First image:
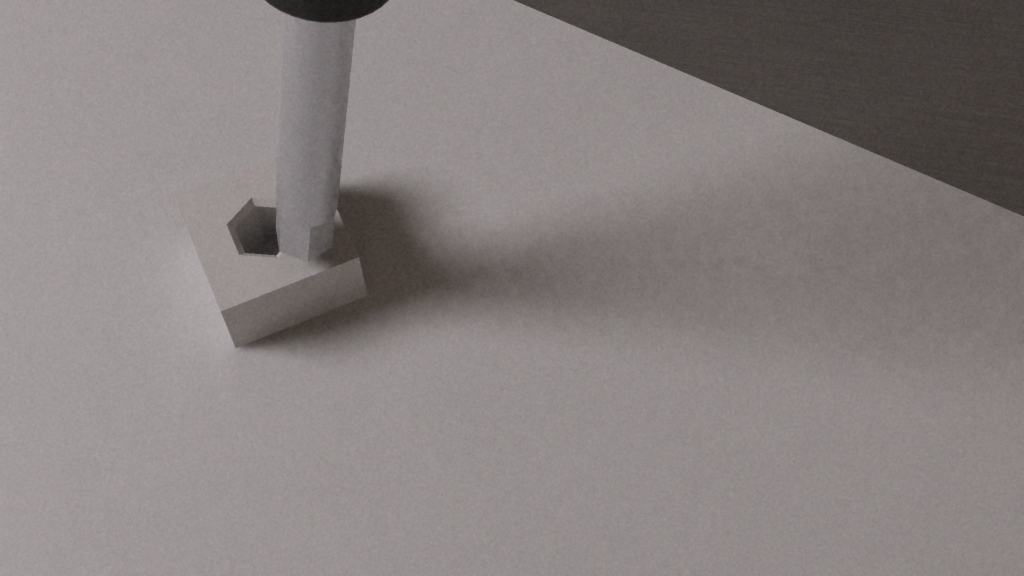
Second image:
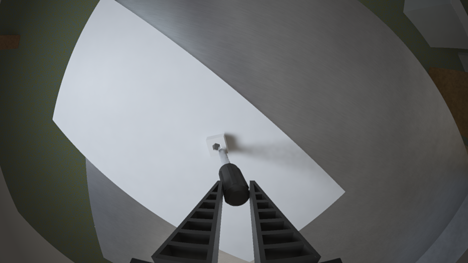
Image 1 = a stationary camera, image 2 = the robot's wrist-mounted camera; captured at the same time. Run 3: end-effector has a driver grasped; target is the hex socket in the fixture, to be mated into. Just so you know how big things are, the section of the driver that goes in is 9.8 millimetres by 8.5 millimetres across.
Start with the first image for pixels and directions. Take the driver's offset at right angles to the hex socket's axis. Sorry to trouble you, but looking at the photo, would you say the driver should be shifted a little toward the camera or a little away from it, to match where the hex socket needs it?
away

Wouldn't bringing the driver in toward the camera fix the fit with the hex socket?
No

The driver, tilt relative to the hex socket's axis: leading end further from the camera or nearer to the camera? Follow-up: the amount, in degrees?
nearer, 3°

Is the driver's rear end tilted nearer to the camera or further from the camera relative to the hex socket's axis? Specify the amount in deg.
further, 3°

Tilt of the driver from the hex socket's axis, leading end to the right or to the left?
left

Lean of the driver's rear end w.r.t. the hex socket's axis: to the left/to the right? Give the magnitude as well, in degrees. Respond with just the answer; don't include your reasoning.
right, 12°

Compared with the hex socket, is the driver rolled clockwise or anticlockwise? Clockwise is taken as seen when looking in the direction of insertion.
clockwise

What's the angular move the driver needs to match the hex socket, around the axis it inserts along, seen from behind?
13 degrees counterclockwise

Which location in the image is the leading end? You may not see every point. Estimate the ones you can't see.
[303, 239]

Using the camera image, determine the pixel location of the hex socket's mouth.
[264, 227]

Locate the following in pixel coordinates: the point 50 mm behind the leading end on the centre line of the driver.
[319, 23]

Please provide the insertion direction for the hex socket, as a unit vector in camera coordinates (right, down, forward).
[0.02, 0.48, 0.88]

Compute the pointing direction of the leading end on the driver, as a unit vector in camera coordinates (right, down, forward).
[-0.15, 0.56, 0.81]

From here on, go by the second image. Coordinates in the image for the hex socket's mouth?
[216, 147]

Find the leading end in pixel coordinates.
[221, 151]

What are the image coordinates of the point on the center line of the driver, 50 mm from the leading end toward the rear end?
[227, 167]

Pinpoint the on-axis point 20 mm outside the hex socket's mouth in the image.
[215, 153]

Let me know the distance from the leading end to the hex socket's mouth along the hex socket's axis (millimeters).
2.3 mm

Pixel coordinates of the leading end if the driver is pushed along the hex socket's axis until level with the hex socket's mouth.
[221, 150]

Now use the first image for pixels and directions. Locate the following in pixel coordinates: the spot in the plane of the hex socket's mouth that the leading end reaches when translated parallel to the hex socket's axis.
[305, 246]
